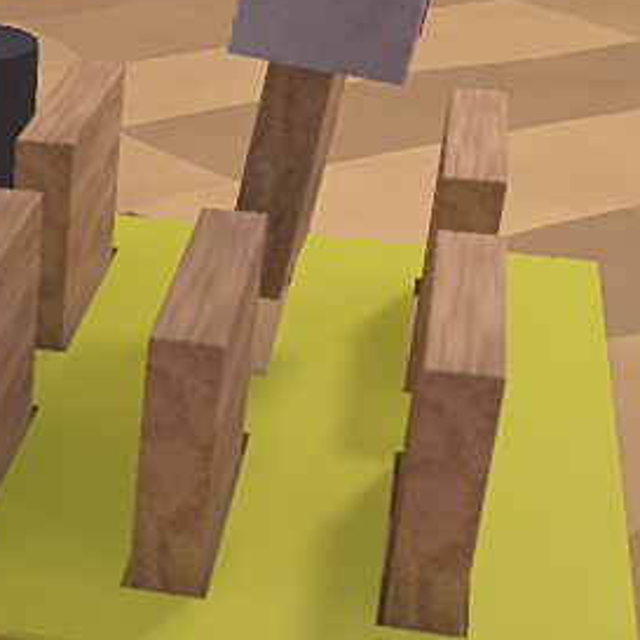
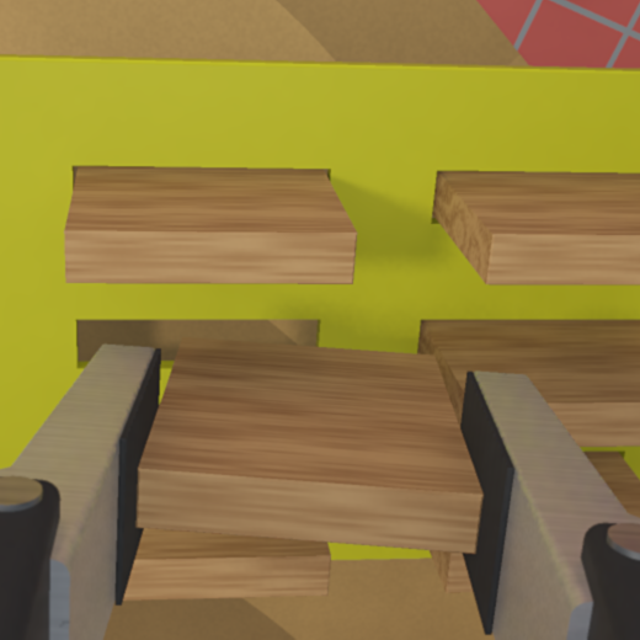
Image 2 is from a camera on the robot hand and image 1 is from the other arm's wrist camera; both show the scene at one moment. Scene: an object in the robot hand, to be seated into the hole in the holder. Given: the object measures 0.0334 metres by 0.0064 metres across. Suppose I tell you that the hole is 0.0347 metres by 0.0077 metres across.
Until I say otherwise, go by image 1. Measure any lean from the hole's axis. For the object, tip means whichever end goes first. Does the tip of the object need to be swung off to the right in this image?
Yes.

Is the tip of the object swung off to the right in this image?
No.

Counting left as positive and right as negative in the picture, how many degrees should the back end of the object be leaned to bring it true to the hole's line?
6.8°

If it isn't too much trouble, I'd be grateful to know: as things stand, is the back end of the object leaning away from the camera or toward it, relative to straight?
Away

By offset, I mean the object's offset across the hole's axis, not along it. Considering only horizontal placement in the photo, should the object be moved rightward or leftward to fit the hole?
It should be moved leftward.

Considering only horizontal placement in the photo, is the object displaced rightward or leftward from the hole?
It's displaced rightward.

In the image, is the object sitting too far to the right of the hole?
Yes

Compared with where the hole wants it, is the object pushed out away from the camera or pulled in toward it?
Pulled in

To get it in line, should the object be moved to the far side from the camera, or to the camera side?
To the far side from the camera, 13.9 mm.
